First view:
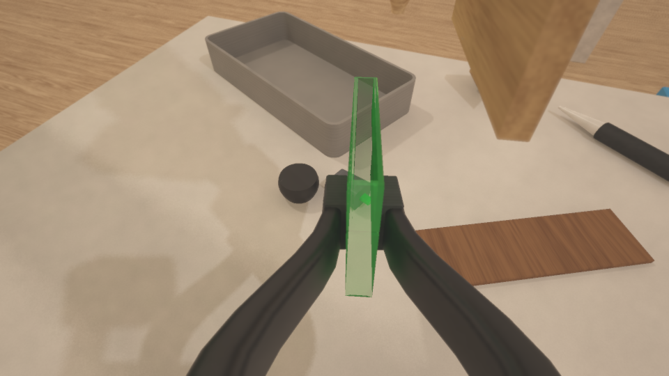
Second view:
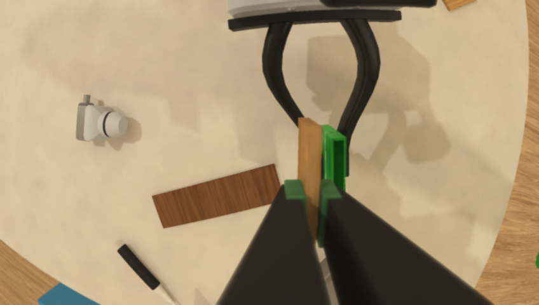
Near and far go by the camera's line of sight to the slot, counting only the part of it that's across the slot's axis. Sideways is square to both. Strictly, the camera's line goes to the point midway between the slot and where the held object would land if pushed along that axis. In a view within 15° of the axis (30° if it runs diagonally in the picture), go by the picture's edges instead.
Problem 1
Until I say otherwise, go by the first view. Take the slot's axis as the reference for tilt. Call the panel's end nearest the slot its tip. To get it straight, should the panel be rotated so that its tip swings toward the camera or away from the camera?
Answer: Toward the camera
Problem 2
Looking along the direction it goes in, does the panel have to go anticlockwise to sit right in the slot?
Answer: Yes
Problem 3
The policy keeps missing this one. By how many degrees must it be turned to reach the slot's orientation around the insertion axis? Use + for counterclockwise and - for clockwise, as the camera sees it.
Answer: 4°
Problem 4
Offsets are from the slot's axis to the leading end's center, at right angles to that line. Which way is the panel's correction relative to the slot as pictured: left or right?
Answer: Left
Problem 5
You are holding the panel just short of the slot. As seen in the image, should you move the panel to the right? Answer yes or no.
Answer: No
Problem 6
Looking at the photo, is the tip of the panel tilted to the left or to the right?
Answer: To the left.
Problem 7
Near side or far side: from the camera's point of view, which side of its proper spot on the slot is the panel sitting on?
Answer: Near side
